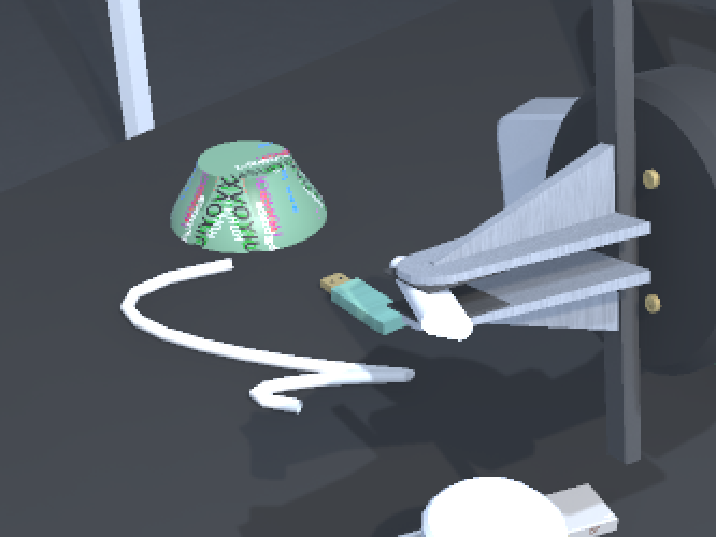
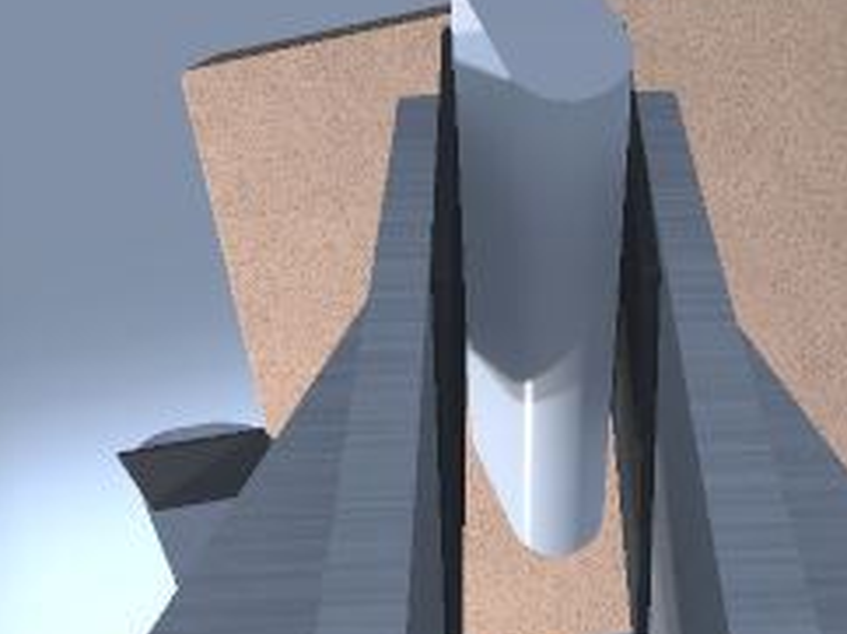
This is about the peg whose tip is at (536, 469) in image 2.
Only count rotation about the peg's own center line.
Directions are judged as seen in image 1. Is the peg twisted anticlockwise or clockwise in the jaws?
clockwise
